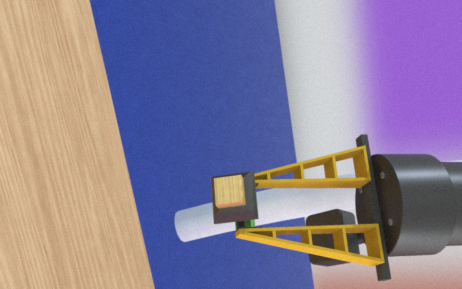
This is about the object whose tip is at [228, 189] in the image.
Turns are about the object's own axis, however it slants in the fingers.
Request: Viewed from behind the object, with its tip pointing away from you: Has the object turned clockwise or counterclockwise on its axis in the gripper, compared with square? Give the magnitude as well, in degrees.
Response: clockwise, 1°
